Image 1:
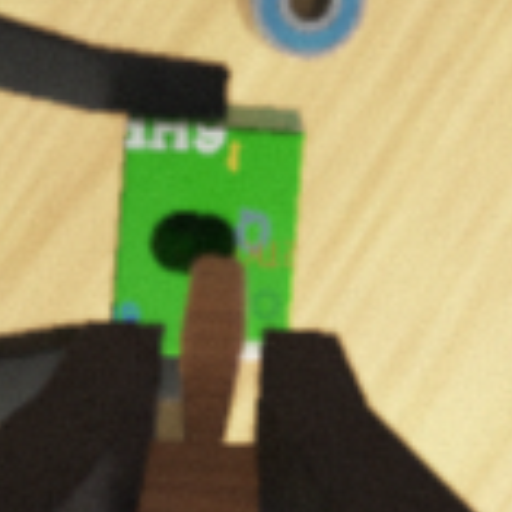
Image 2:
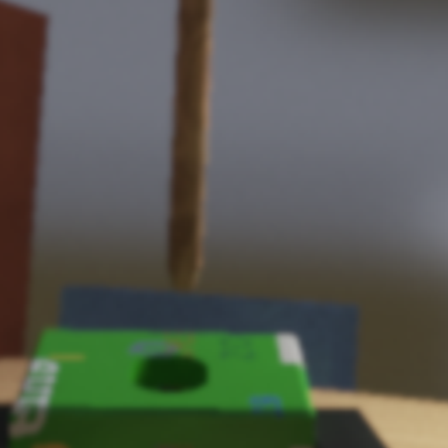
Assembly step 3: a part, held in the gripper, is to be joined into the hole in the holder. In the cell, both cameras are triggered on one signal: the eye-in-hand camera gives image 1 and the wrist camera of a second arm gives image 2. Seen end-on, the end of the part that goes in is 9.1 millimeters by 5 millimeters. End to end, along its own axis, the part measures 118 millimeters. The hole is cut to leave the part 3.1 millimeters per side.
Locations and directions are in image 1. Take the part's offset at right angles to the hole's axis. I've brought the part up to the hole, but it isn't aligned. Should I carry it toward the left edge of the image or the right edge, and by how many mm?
The left edge, 5 mm
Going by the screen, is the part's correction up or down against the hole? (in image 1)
The correction is up on the screen.
